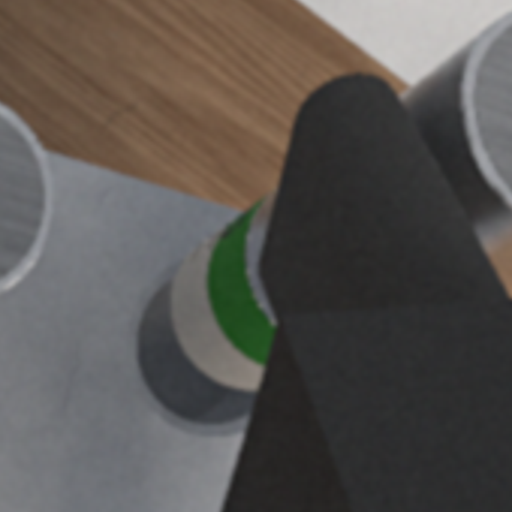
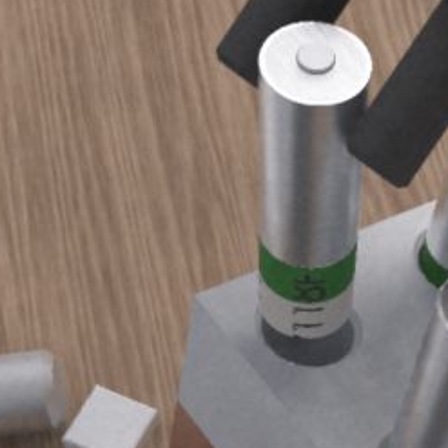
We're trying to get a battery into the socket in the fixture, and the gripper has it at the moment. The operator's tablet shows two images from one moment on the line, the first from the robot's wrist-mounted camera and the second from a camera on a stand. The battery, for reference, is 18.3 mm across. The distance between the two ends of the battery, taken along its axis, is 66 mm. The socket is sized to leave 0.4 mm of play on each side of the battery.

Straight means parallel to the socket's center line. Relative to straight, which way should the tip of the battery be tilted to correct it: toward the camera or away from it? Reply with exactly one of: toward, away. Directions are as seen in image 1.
away
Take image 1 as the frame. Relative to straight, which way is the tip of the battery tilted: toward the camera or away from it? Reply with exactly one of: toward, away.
toward
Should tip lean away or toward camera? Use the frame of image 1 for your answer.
away
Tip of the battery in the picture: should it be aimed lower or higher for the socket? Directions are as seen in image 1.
higher
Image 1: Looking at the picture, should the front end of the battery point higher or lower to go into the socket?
higher
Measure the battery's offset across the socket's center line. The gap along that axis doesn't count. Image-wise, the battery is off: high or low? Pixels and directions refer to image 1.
High
